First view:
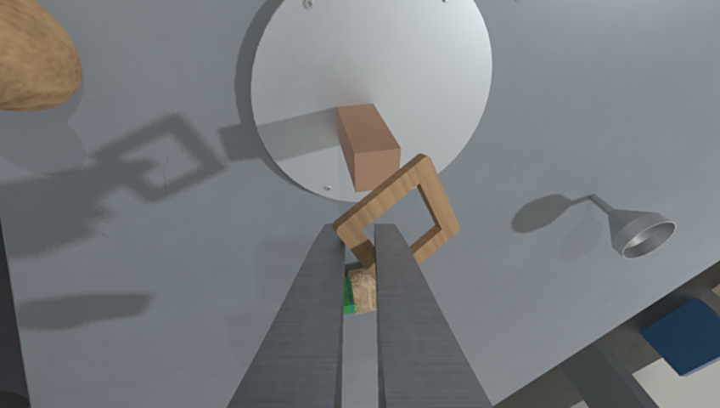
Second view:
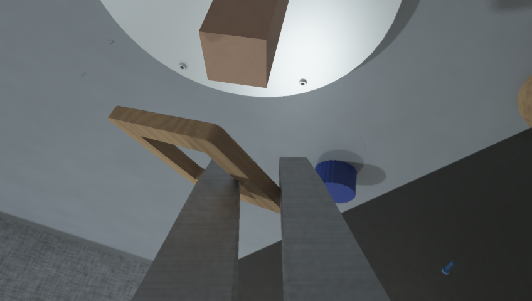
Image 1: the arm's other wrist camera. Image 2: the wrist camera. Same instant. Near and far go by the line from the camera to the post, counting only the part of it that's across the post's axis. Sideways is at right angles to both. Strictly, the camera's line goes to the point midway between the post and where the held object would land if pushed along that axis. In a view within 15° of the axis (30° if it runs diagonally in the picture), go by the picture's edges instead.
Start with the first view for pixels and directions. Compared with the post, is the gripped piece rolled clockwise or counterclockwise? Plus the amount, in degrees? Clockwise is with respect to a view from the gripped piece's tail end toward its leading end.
25 deg counterclockwise
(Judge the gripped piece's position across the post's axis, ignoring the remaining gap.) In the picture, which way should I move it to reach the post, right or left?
right
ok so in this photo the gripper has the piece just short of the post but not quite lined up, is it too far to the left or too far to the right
too far to the left
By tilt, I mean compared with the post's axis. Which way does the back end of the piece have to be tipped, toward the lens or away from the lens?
Away from the lens
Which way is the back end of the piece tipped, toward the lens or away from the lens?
Toward the lens
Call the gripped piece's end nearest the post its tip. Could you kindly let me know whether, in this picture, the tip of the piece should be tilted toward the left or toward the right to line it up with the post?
The tip should be tilted toward the right.
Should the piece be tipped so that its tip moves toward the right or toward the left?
Its tip should move toward the right.
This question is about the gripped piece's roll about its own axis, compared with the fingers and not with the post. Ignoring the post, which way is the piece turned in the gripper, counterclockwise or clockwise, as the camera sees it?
It's turned counterclockwise in the gripper.
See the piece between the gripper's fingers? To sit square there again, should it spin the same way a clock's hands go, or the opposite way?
It should spin the same way as a clock's hands, by 30°.
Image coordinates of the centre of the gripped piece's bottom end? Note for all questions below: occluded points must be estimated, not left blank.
(399,224)
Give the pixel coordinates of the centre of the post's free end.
(377,171)
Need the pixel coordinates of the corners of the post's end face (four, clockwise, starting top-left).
(354,153), (401,148), (398,186), (355,192)
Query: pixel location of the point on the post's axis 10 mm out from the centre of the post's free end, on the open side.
(383,183)
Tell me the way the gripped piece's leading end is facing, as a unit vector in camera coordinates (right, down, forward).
[-0.44, -0.40, 0.80]
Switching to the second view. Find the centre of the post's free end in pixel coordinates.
(234,61)
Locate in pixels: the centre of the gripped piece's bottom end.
(206,155)
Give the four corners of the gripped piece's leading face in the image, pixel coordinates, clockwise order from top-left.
(113,104), (219,124), (295,203), (199,173)
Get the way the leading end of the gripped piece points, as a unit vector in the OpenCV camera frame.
[0.43, -0.84, 0.34]
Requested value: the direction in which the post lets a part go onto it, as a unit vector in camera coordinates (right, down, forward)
[0.19, -0.81, 0.56]
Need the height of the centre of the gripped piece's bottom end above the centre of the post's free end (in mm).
36
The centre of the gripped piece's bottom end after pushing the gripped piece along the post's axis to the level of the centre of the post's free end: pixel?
(237,62)
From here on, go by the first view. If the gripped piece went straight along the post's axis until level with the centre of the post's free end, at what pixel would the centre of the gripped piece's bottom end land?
(375,170)
